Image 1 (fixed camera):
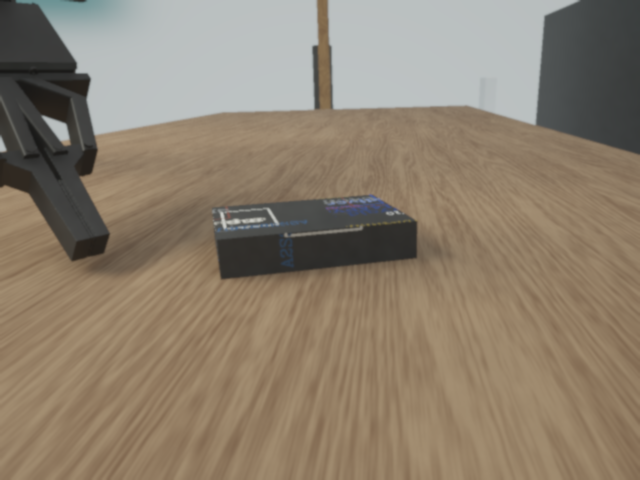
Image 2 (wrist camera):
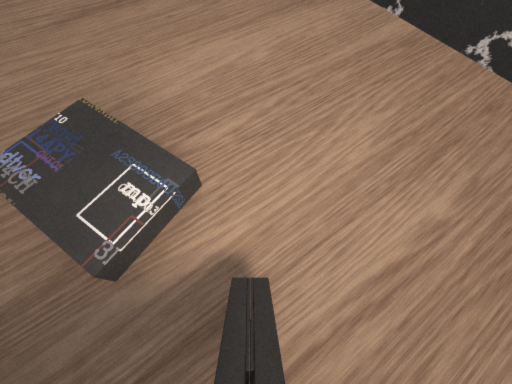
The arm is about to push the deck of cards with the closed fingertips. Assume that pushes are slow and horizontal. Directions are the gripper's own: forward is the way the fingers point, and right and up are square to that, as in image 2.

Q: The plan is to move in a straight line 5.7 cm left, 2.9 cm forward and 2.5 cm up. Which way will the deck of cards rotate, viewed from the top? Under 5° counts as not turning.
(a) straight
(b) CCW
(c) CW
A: a

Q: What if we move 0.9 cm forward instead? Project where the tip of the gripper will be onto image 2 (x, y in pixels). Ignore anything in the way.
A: (250, 275)

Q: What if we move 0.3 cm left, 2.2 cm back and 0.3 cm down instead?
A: (241, 348)
